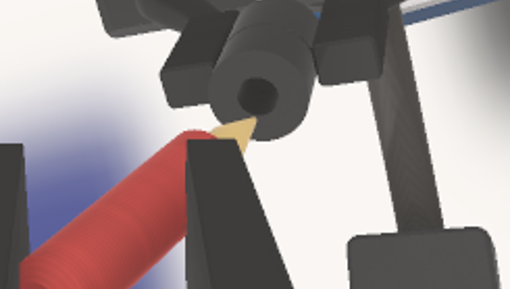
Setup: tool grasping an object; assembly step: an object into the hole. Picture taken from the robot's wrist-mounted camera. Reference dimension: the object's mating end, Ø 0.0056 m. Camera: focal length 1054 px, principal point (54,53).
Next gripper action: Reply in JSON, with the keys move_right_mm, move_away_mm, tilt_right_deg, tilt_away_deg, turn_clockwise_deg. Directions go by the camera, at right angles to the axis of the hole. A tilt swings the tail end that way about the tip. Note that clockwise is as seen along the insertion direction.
{"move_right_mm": -0.6, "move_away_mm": 1.4, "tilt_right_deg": 17, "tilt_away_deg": -5, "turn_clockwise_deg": 0}
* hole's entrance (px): (257,96)
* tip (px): (254,119)
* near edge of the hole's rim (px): (263,78)
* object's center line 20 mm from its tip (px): (184,181)
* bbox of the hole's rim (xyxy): [236, 77, 278, 115]
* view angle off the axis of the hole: 27 deg
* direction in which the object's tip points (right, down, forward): [0.59, -0.35, 0.72]
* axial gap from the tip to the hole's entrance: 10 mm
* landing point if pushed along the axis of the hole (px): (264,90)
